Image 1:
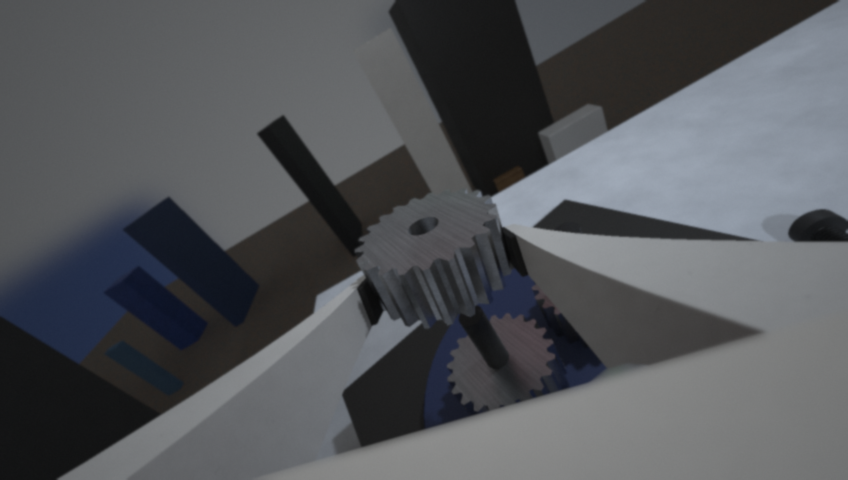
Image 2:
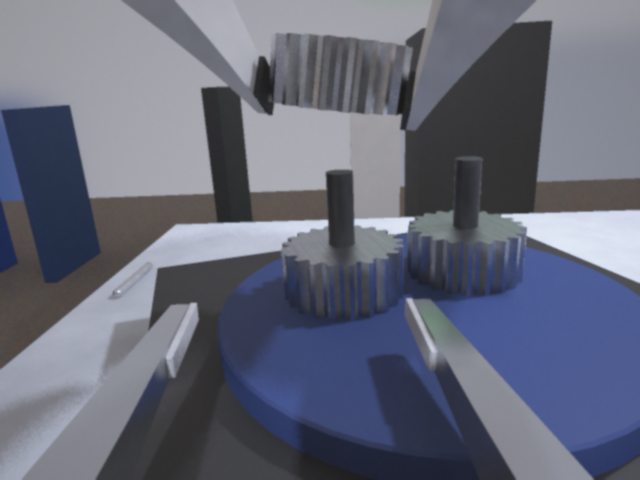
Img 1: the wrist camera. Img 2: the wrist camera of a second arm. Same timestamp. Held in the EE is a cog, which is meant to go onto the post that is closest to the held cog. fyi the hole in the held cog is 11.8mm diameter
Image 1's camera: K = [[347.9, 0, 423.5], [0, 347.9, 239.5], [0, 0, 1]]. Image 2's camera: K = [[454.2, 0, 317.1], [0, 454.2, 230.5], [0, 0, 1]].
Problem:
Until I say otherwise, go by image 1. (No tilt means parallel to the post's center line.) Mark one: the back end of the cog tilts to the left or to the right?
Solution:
right
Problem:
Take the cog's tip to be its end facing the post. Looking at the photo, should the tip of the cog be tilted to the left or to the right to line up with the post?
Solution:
To the right.
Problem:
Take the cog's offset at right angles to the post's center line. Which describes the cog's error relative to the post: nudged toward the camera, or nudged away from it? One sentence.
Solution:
It's nudged toward the camera.
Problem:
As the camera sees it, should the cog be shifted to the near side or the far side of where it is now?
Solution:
the far side
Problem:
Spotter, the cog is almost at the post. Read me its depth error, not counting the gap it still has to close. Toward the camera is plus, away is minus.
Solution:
+1.4 mm
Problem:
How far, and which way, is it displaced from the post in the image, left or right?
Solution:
0.7 mm left
